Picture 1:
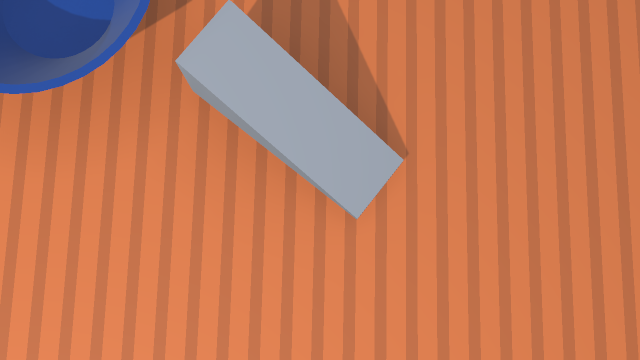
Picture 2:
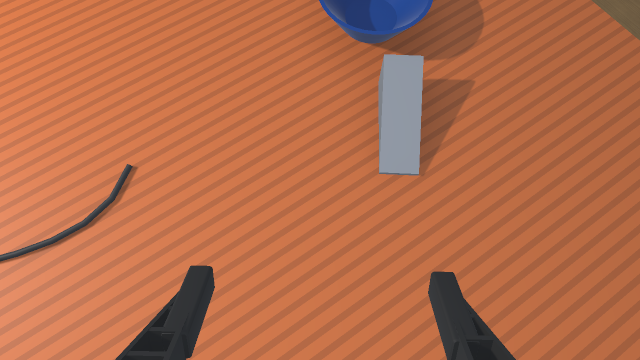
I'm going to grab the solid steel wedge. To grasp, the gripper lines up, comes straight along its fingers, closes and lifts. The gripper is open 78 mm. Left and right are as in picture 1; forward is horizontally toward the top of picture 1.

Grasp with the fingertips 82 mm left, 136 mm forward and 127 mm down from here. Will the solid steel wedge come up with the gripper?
No.
